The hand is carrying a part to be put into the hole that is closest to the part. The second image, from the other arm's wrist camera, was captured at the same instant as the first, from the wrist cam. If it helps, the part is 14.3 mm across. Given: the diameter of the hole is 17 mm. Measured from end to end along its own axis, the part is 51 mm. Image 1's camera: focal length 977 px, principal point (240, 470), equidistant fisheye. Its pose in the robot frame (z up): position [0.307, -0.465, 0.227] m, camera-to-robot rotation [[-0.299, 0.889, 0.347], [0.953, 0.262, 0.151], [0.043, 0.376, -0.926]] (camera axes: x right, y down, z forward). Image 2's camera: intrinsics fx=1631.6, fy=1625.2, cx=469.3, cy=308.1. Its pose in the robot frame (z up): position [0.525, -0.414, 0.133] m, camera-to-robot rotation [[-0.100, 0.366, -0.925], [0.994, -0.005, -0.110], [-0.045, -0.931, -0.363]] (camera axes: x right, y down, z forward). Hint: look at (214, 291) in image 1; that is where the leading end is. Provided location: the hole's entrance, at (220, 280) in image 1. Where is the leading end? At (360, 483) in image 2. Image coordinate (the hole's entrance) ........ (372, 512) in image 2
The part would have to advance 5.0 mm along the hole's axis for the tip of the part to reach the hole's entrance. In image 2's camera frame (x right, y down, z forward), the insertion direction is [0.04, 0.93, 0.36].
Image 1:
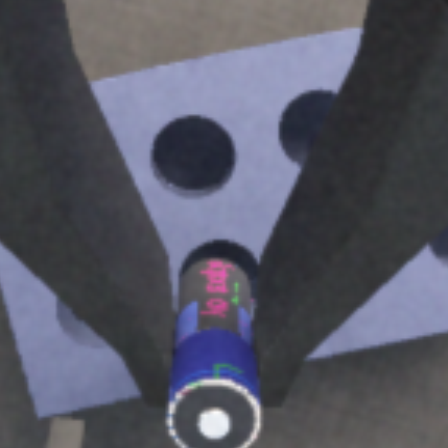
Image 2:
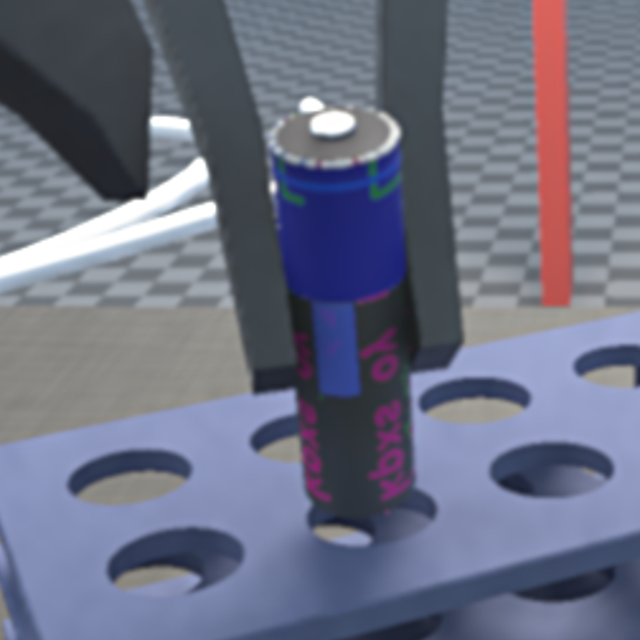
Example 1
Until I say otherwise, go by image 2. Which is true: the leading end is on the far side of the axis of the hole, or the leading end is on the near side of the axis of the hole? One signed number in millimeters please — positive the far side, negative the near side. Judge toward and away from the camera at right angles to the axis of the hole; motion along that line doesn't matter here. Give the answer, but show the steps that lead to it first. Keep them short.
Leading end at (360, 483), hole at (372, 512)
Gap along the axis ≈ 5.0 mm
Pushed straight in, it lands at (362, 518)
Its miss has a component of 4.8 px to the near side
Scale that way ≈ 3.7 px/mm
Offset = 4.8 / 3.7 = 1.3 mm
Answer: -1.3
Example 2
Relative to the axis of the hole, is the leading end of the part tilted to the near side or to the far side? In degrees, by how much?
12° to the far side
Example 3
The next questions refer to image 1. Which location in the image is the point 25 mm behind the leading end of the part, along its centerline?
(214, 347)
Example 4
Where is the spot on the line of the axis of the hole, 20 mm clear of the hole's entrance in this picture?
(223, 301)
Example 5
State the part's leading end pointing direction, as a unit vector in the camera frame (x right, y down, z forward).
[-0.02, -0.56, 0.83]
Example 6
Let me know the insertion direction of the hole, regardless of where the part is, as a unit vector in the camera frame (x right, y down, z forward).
[-0.04, -0.38, 0.93]
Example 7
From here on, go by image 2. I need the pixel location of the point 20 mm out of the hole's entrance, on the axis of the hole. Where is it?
(361, 371)
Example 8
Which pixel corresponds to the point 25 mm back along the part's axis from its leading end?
(347, 320)
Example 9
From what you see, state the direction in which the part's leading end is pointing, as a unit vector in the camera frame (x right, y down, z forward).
[0.02, 0.84, 0.55]
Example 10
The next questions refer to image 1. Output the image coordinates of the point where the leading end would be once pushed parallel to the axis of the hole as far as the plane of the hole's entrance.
(213, 286)
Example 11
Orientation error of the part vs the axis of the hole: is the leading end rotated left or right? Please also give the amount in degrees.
1° right
